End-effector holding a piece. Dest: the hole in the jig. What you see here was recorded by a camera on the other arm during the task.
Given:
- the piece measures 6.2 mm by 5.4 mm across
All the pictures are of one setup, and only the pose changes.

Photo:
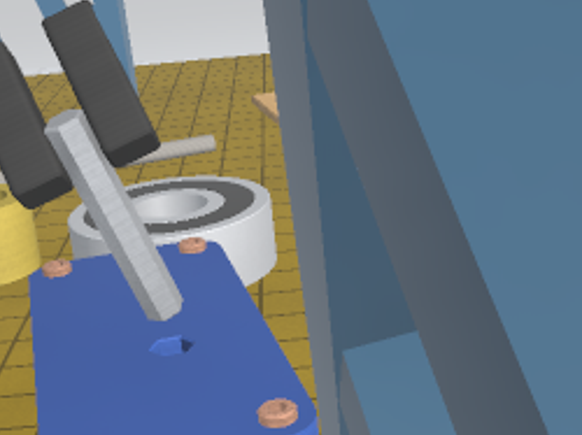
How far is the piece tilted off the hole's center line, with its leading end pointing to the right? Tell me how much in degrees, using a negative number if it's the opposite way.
17
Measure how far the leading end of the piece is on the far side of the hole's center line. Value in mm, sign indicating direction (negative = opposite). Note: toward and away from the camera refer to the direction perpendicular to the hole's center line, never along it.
-1.8

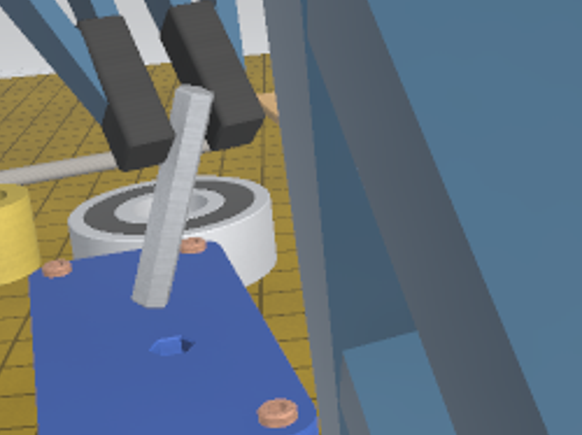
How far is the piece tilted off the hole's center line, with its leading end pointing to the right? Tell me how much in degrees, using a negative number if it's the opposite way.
-19
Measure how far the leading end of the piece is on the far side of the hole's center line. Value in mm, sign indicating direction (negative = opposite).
3.4

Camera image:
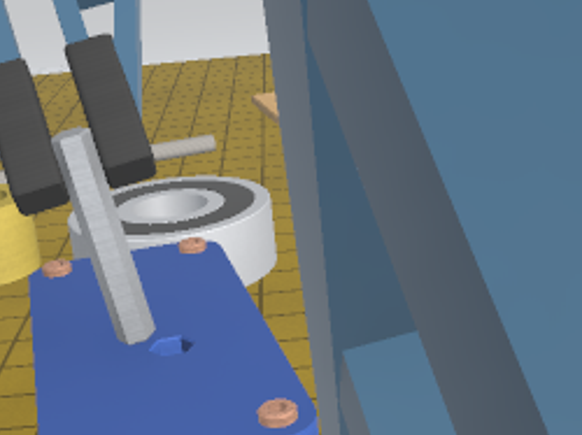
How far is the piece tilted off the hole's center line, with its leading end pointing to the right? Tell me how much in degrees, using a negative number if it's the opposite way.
9
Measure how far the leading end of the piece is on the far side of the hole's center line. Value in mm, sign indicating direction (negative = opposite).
4.4

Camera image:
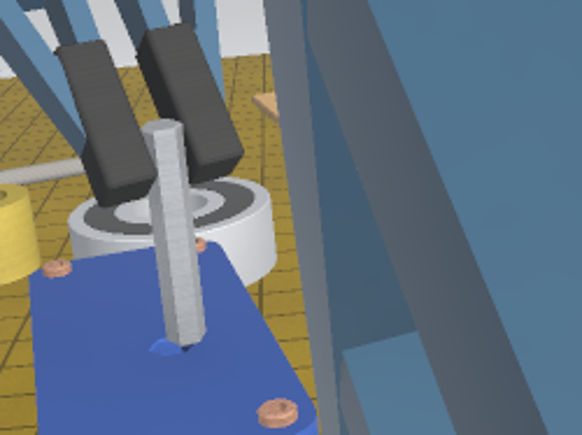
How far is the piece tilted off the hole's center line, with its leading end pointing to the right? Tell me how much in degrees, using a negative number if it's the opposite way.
-1
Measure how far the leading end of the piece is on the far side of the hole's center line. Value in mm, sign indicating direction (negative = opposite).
-2.7

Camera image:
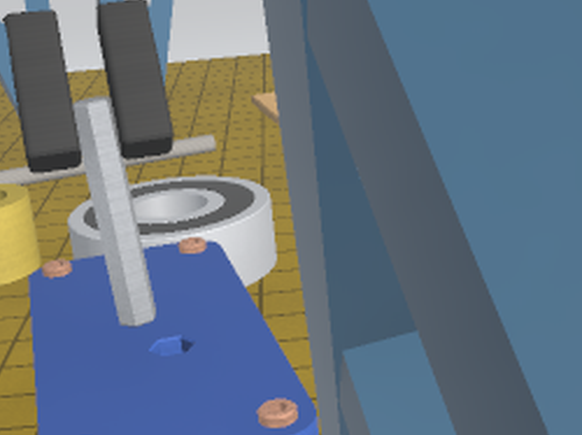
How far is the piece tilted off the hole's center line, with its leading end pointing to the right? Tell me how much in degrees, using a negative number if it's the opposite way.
3

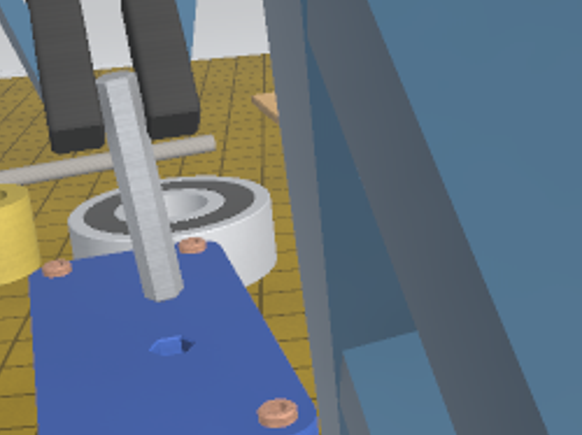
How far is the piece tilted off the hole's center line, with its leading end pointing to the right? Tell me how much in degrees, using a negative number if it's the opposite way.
4
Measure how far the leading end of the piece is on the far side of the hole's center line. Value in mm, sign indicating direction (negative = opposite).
-0.3

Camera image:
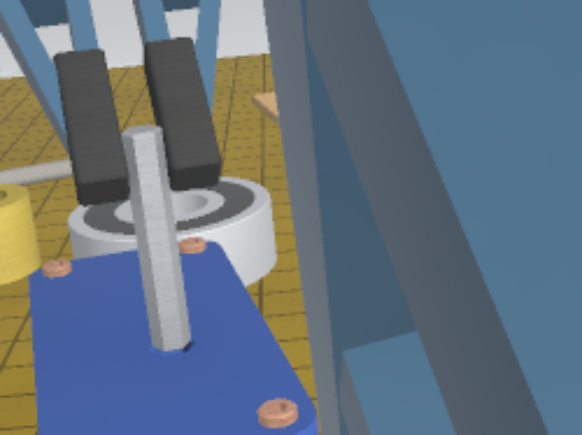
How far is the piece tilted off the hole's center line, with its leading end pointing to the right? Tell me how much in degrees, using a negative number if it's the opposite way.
0
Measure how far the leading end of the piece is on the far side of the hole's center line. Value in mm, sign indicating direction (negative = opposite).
0.0

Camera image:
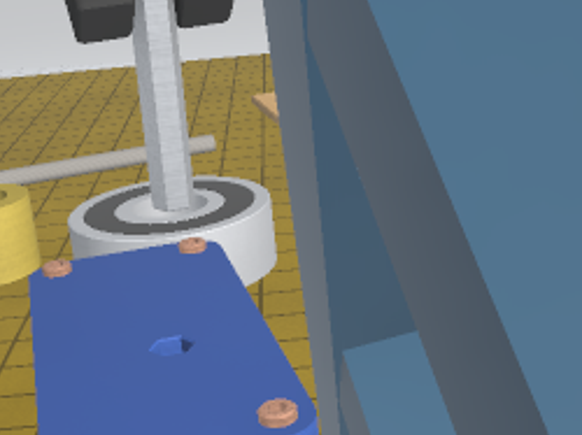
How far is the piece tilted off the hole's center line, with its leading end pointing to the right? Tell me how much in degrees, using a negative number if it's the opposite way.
-1
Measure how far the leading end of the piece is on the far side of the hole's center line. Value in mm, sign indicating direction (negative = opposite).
-9.9
